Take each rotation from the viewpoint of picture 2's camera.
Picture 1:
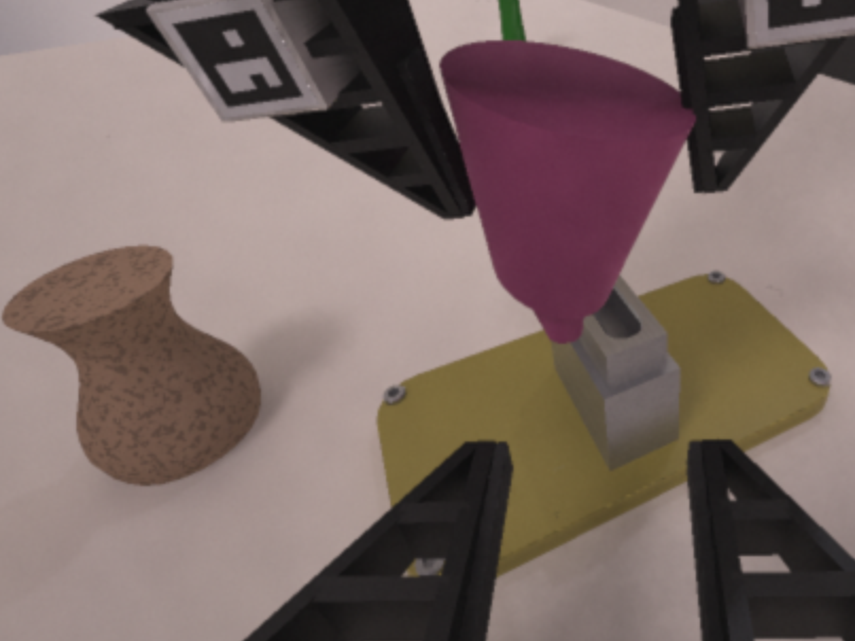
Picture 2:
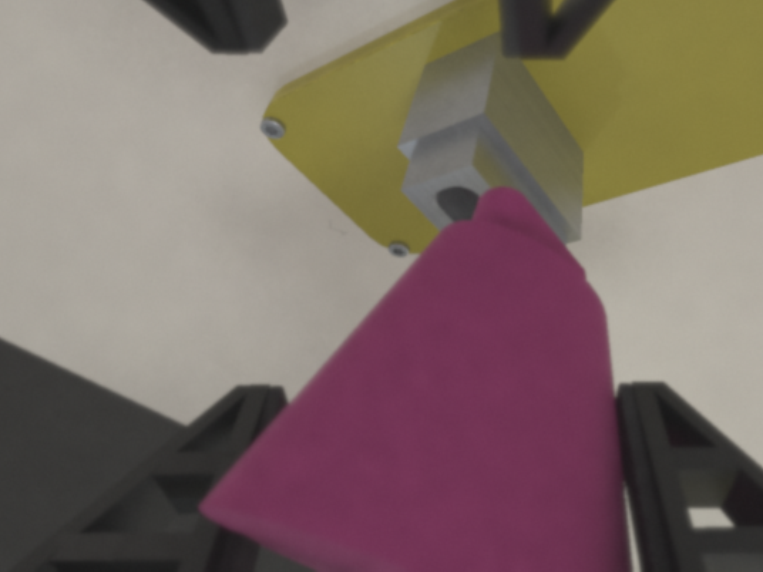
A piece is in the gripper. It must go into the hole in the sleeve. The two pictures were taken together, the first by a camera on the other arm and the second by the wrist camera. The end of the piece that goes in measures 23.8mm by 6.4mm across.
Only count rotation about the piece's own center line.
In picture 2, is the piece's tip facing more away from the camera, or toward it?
away

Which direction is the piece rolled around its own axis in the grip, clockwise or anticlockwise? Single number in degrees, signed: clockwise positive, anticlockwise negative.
-34

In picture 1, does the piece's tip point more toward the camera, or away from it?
away
